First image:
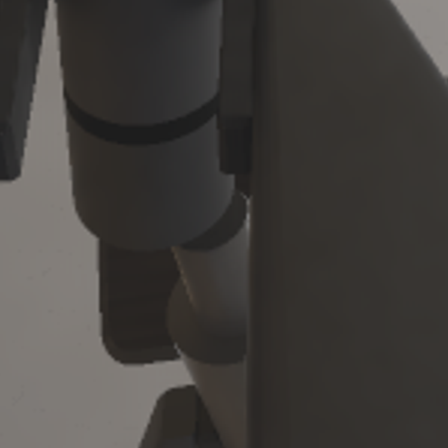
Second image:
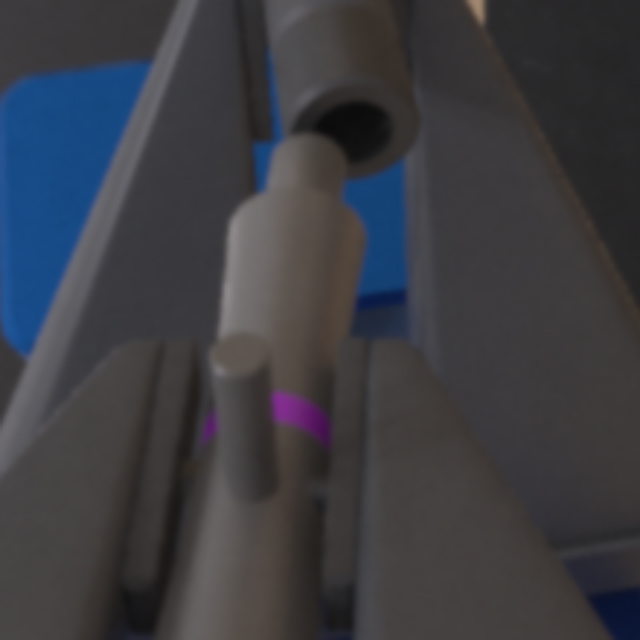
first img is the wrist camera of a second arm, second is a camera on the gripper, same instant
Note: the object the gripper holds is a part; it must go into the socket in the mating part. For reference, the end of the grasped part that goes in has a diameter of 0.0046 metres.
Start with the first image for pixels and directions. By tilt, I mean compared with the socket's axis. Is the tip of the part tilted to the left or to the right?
The tip is tilted to the left.
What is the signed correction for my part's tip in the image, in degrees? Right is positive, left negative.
12°
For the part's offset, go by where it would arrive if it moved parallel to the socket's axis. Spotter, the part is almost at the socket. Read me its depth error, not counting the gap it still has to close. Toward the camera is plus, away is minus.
+1.3 mm
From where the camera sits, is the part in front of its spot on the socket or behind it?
in front
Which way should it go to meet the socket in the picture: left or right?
Left
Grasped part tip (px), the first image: (208, 217)
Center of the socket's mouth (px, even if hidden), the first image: (154, 189)
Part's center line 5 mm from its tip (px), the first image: (228, 277)
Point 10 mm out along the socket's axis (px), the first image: (162, 314)
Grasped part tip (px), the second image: (309, 161)
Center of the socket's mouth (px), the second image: (353, 133)
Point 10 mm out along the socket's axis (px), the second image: (376, 243)
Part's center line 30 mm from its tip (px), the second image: (247, 587)
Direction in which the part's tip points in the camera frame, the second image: [-0.02, -0.60, 0.80]
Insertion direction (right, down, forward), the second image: [-0.22, -0.60, 0.77]
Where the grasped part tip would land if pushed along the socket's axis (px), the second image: (307, 150)
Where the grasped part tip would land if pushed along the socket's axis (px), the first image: (207, 202)
